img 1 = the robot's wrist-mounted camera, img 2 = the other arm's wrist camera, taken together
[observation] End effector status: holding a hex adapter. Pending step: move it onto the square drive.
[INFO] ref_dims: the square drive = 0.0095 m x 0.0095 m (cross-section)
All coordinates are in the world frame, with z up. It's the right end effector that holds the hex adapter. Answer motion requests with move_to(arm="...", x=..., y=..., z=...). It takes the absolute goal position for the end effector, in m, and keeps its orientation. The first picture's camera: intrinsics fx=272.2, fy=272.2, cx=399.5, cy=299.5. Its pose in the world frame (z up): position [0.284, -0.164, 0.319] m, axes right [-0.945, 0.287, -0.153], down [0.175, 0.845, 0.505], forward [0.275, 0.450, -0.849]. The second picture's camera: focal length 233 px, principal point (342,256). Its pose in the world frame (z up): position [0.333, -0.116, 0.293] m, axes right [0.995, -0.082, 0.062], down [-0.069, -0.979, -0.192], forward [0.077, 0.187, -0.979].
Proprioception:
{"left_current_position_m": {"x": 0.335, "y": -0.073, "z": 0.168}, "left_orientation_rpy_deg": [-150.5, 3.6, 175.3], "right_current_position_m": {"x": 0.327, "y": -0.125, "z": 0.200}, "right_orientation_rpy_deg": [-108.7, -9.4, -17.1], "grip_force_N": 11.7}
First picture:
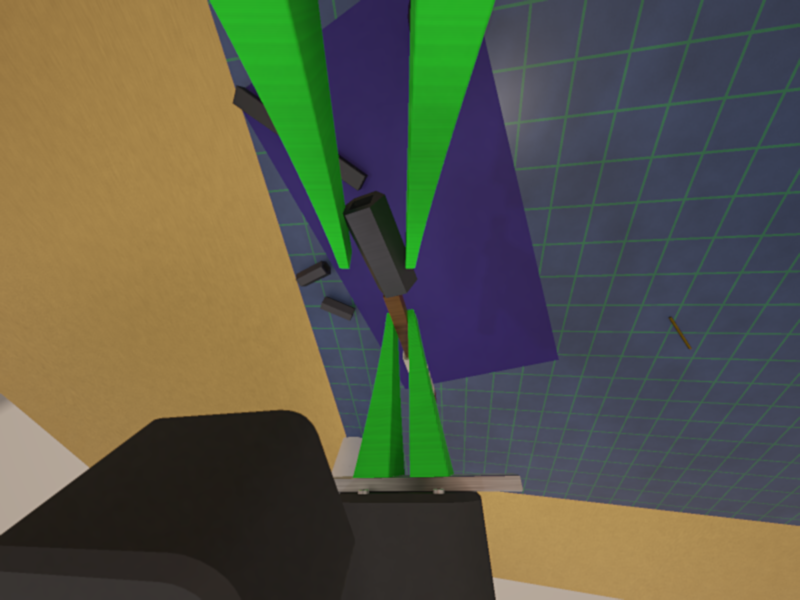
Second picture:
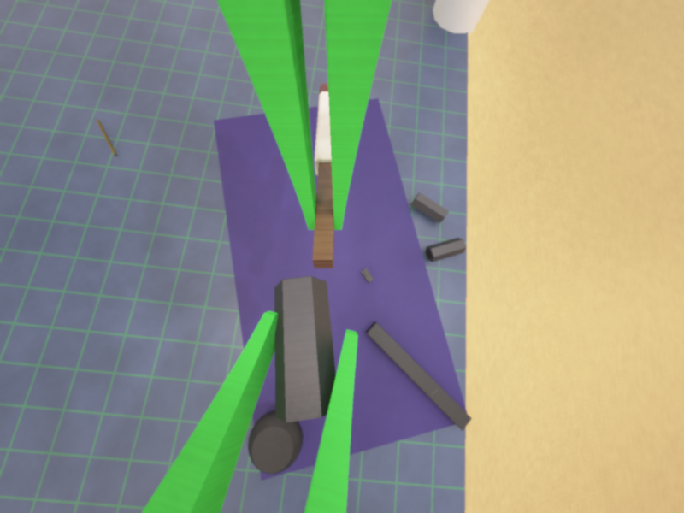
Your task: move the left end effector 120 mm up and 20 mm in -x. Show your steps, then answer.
Now at {"x": 0.335, "y": -0.073, "z": 0.168}
Move by {"x": -0.020, "y": 0.000, "z": 0.120}
x: 0.335 - 0.020 = 0.315
y: -0.073 + 0.000 = -0.073
z: 0.168 + 0.120 = 0.288
So: move_to(arm="left", x=0.315, y=-0.073, z=0.288)

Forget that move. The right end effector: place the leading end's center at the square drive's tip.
move_to(arm="right", x=0.337, y=-0.115, z=0.186)
